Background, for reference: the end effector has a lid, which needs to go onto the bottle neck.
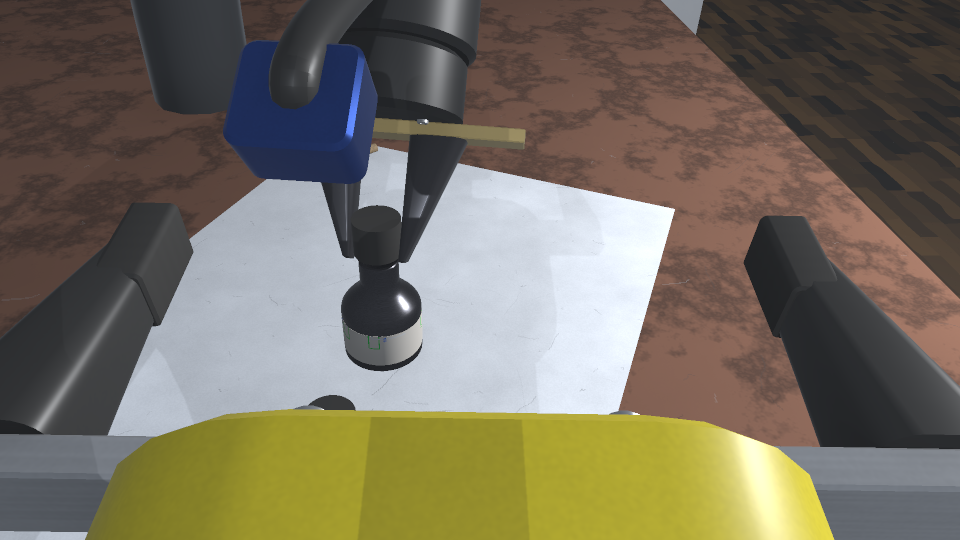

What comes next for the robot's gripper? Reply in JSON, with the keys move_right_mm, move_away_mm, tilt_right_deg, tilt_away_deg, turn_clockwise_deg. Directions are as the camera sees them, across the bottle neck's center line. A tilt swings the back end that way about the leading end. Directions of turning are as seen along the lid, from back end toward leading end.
{"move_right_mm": -0.1, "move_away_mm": 0.0, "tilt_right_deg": 0, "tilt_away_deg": 0, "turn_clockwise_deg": 0}
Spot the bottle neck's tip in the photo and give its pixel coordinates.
(378, 259)
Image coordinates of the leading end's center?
(378, 251)
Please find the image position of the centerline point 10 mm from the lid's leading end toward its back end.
(376, 233)
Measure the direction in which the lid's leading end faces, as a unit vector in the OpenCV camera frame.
[-0.03, 0.80, 0.60]
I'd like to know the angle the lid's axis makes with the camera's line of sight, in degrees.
54.7
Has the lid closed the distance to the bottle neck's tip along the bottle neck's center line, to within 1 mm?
no
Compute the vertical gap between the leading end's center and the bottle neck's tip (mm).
4.2
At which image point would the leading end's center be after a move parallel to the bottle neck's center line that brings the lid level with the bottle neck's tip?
(378, 259)
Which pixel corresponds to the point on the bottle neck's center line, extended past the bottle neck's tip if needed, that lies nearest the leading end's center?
(377, 251)
